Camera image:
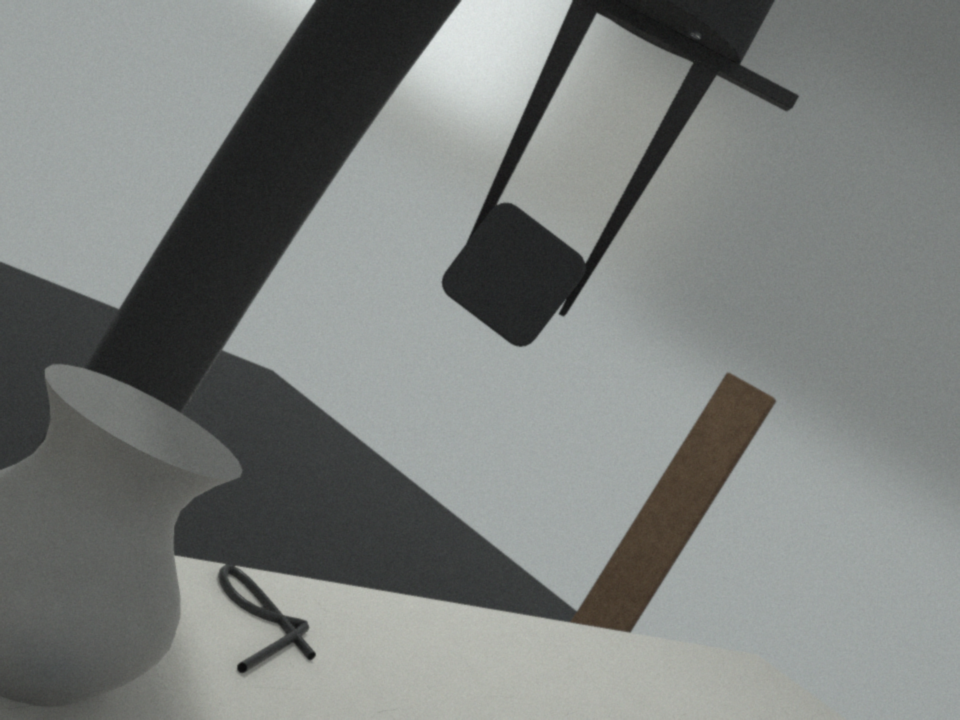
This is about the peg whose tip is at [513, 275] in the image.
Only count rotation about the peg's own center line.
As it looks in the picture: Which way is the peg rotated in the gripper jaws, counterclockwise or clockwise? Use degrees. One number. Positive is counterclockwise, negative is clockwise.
-9
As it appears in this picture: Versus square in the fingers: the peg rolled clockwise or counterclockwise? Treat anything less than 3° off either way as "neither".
clockwise
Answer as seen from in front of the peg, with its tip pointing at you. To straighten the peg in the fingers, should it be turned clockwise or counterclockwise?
counterclockwise
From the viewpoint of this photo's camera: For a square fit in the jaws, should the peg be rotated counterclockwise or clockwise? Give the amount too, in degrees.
counterclockwise, 9°
